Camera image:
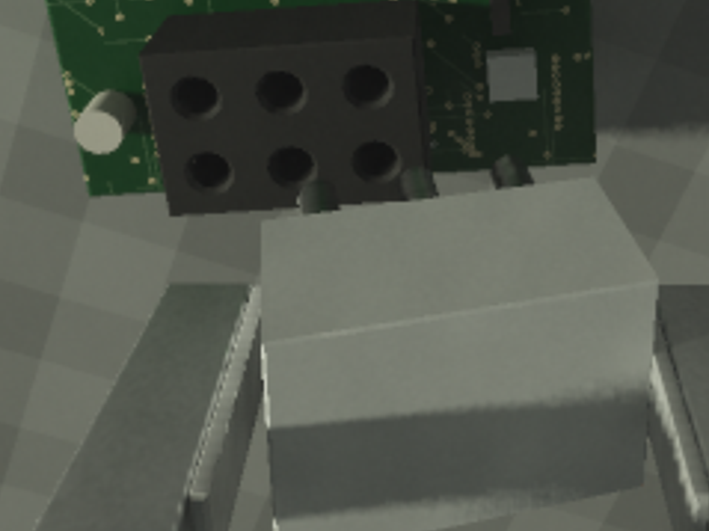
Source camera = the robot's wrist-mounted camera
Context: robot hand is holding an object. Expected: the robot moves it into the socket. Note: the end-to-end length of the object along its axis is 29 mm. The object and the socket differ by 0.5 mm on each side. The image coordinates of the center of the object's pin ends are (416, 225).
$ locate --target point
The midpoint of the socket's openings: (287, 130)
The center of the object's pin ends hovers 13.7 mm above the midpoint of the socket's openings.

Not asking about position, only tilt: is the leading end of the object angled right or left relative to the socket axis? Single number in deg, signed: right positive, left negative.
-12

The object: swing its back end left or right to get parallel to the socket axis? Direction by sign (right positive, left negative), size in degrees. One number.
-12

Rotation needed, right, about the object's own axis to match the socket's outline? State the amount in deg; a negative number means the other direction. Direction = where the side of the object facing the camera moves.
-4

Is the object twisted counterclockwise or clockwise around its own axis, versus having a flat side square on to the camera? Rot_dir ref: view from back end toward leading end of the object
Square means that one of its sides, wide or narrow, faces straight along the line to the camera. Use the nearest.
Clockwise

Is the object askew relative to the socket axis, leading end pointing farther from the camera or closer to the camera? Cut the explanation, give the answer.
Farther

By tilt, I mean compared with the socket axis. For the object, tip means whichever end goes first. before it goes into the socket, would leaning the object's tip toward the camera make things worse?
no
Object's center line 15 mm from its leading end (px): (439, 311)
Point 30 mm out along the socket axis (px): (235, 287)
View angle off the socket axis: 34°
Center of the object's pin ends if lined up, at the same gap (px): (267, 191)
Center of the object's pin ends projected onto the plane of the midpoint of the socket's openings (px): (419, 161)
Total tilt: 12°
